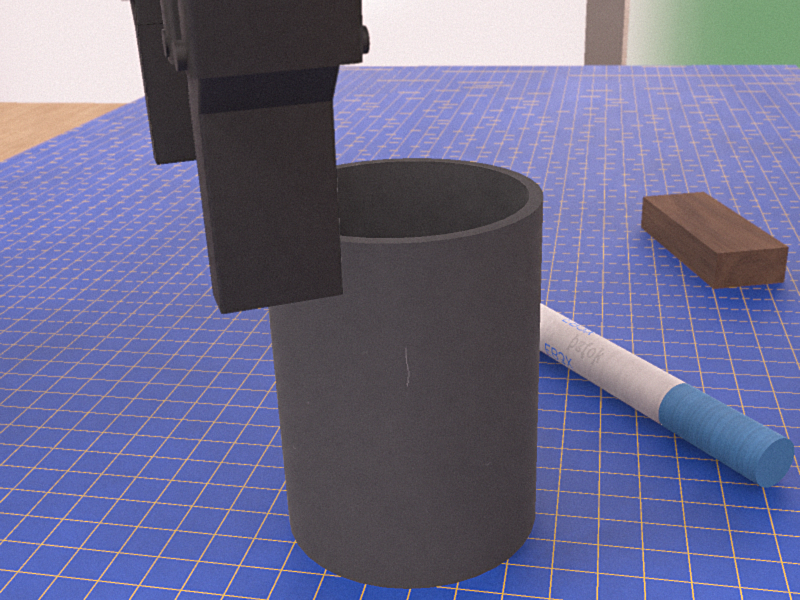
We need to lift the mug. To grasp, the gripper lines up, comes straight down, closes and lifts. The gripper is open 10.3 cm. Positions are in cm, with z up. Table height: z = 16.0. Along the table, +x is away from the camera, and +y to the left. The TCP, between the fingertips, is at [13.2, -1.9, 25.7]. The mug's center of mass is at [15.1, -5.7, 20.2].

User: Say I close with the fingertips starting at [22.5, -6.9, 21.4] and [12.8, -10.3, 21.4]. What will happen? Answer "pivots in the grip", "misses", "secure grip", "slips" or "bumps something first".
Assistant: slips
